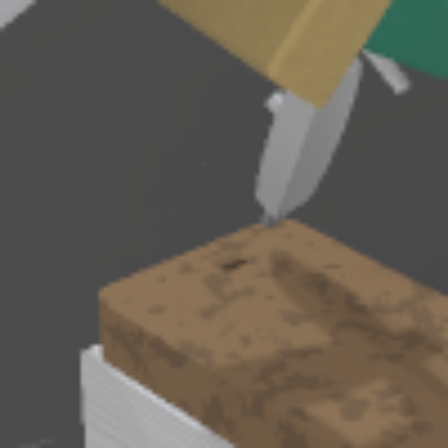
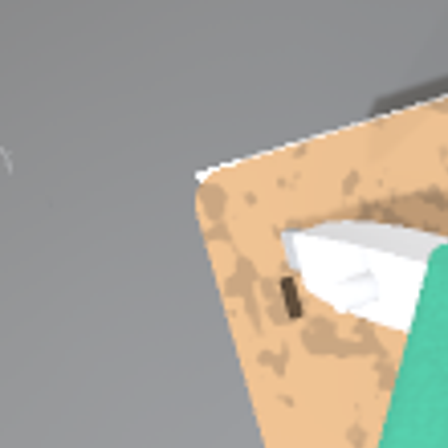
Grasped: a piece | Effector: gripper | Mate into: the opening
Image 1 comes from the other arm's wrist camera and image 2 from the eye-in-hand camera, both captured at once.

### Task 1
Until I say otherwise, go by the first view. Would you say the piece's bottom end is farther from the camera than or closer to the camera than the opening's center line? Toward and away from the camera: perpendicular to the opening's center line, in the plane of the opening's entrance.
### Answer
Farther
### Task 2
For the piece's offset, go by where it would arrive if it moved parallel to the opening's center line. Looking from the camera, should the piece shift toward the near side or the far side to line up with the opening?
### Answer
Near side
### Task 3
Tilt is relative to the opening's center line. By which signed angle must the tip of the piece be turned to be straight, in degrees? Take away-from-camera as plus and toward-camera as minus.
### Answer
-36°
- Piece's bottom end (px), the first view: (273, 221)
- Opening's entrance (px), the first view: (235, 264)
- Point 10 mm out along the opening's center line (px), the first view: (234, 196)
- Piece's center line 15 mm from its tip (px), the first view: (293, 166)
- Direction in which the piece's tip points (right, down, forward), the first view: [-0.13, 0.36, 0.93]
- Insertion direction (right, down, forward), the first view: [0.02, 0.84, 0.55]
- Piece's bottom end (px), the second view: (289, 247)
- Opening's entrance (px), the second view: (291, 297)
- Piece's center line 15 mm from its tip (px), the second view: (358, 266)
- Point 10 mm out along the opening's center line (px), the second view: (269, 302)
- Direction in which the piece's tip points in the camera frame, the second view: [-0.50, -0.07, 0.86]
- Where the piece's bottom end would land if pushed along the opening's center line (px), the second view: (300, 246)
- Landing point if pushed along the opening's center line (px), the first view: (273, 260)
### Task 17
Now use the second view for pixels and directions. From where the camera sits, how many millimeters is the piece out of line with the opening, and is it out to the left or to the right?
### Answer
0.9 mm, to the right
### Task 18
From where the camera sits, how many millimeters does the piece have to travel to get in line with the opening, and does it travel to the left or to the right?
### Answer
0.9 mm, to the left
